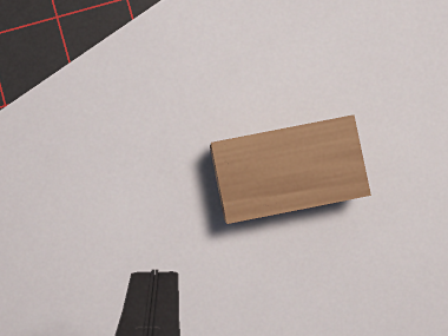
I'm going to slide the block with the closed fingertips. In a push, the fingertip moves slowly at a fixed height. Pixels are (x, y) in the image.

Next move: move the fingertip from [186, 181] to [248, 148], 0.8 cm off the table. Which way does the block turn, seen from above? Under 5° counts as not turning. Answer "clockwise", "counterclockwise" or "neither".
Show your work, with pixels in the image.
In the image, it goes mostly right.
The center of mass is at [286, 169].
The push's line passes above the center of mass.
Pushing right, above the center of mass, turns it clockwise.
Answer: clockwise
